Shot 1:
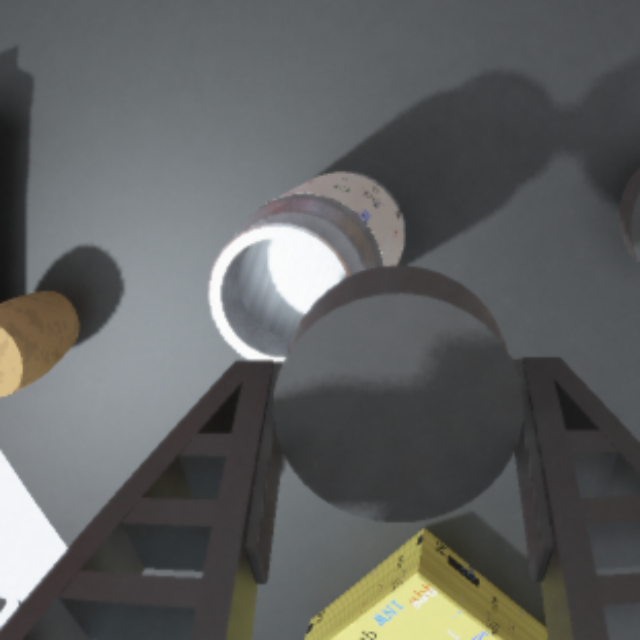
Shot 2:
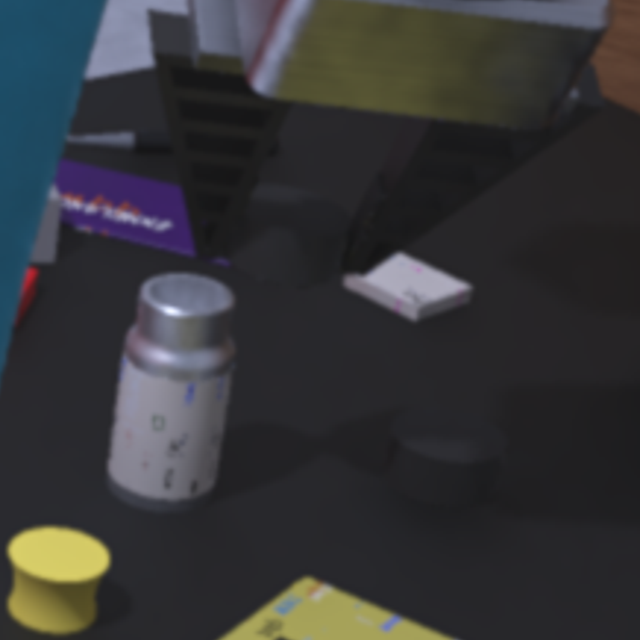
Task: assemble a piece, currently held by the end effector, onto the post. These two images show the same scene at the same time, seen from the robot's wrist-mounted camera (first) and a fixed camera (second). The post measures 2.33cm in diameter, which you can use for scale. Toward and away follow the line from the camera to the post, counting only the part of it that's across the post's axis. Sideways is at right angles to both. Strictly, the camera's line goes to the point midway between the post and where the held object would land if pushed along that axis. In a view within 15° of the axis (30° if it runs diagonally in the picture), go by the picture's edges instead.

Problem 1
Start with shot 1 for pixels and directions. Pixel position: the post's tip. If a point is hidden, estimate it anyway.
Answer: (279, 299)

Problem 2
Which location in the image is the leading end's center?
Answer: (398, 372)

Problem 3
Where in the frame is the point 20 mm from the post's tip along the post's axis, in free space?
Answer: (239, 342)

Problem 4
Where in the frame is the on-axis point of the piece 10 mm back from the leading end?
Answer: (398, 403)

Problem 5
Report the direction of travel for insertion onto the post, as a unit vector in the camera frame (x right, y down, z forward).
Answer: [0.13, -0.35, 0.93]

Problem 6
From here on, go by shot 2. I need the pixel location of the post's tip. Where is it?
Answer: (187, 293)

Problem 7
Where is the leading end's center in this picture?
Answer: (277, 260)

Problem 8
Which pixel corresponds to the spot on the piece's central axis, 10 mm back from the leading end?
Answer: (287, 223)

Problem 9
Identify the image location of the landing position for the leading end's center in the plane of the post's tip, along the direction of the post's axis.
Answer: (269, 305)

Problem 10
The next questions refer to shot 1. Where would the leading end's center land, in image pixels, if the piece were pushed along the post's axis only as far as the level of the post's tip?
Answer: (407, 342)

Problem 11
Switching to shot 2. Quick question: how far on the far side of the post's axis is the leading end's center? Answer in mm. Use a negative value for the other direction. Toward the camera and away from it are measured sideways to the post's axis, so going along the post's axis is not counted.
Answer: -1

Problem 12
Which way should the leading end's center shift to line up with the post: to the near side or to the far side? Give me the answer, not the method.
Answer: Far side

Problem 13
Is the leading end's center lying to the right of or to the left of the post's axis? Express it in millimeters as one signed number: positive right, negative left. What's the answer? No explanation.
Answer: 20

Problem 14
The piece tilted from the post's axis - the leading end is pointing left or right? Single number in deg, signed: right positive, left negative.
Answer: -6
